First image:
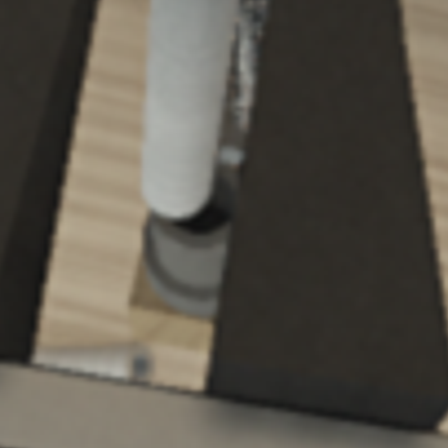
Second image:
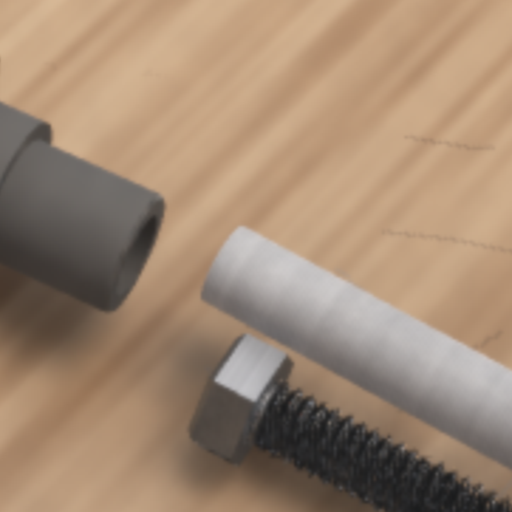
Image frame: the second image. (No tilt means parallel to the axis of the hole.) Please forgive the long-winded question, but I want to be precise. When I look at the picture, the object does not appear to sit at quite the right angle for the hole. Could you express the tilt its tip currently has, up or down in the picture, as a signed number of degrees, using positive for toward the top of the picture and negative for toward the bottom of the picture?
+4°

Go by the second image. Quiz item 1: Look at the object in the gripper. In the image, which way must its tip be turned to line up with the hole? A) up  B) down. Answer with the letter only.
B

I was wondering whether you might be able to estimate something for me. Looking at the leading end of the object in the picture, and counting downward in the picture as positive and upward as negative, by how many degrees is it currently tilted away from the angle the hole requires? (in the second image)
-4°

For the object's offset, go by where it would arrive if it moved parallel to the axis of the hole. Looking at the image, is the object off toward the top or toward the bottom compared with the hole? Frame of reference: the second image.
It's off toward the top of the image.

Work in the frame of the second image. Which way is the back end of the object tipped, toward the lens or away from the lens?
Toward the lens

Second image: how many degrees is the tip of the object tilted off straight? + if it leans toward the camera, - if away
-3°

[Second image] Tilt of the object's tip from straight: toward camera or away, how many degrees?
Away, 3°
